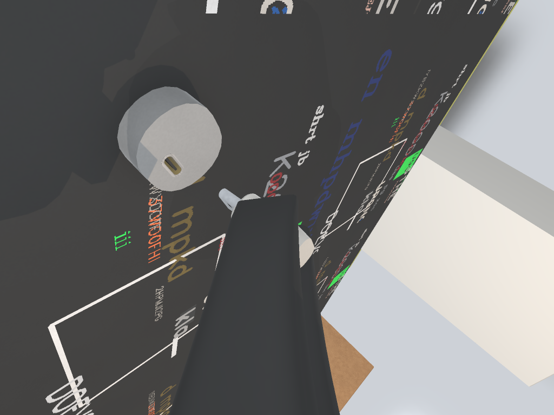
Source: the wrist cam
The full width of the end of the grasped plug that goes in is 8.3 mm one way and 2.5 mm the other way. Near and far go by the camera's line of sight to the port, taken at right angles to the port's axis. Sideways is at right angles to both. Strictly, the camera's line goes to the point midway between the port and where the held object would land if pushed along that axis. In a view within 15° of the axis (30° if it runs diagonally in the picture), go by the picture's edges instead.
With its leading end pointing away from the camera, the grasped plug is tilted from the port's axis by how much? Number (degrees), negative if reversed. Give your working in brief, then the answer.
If it were straight, the grasped plug would be seen about 59° from end-on
It's seen about 55° from end-on
Its rear end leans 59 - 55 = 4° towards the camera, so its leading end points away from the camera
Answer: 4
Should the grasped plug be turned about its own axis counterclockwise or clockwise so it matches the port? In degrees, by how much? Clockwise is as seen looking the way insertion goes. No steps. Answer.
0 degrees
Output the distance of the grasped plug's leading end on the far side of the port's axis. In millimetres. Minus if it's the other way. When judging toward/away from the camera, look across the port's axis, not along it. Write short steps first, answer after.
Leading end at [226, 198], port at [173, 165]
Gap along the axis ≈ 25.2 mm
Pushed straight in, it lands at [167, 143]
Its miss has a component of 19.7 px towards the camera
Scale that way ≈ 2.49 px/mm
Offset = 19.7 / 2.49 = 7.9 mm
Answer: -7.9
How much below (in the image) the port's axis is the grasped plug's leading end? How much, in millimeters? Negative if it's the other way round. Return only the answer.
-3.4
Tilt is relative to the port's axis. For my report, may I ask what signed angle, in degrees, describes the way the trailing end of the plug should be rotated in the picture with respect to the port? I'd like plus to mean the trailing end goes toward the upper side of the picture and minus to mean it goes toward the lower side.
-6°
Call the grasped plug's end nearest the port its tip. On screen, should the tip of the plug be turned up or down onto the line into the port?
up
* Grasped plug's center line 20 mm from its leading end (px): [288, 243]
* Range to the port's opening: 10.6 cm
